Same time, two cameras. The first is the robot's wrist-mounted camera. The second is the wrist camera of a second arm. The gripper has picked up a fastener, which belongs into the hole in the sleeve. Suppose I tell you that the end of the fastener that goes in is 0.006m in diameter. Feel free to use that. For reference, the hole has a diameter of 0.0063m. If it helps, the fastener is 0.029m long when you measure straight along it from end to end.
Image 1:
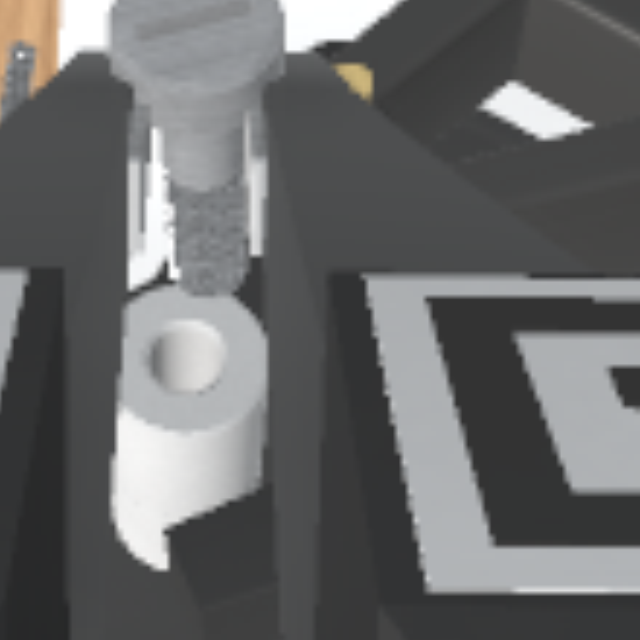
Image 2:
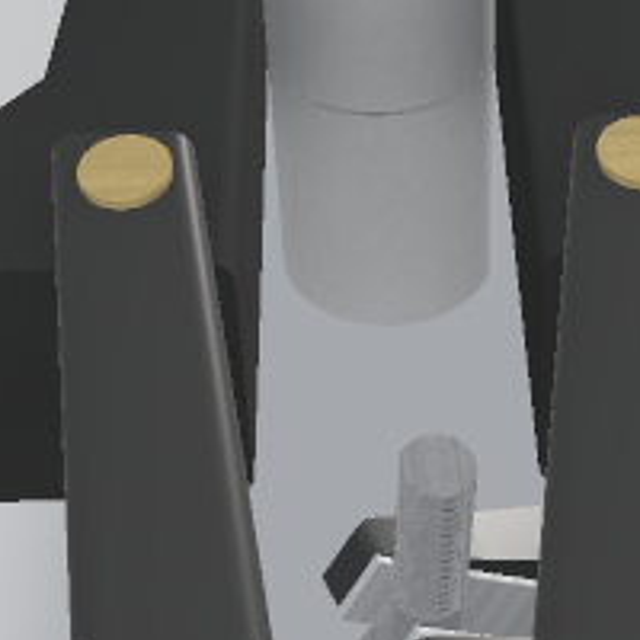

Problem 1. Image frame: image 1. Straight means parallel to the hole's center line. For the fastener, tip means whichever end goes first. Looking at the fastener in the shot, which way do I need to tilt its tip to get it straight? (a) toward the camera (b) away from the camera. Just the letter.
b
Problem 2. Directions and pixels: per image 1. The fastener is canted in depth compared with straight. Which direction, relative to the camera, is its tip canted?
Toward the camera
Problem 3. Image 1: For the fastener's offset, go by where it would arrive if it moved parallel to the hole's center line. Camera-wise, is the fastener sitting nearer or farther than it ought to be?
nearer
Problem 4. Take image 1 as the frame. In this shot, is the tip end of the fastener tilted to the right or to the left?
It's tilted to the right.
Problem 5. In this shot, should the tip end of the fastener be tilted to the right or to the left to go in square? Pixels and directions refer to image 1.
It should be tilted to the left.
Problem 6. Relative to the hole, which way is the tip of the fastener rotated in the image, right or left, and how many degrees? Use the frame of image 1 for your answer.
Right, 2 degrees
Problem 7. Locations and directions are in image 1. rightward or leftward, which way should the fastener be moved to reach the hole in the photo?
leftward
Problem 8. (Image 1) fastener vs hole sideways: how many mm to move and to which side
1.8 mm, left
